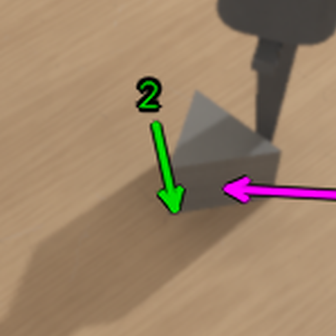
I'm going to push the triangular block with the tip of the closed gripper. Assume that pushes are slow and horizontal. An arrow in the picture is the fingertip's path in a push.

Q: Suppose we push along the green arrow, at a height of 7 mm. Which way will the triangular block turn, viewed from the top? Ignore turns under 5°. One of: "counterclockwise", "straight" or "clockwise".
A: counterclockwise
